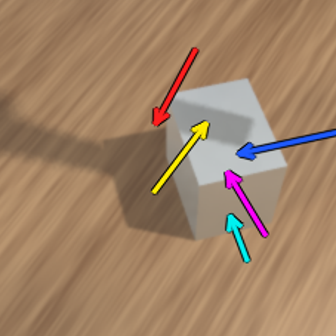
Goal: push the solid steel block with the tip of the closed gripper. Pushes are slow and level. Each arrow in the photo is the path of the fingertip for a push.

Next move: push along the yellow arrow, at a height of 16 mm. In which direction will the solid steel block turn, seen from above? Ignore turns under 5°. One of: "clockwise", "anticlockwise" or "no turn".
clockwise
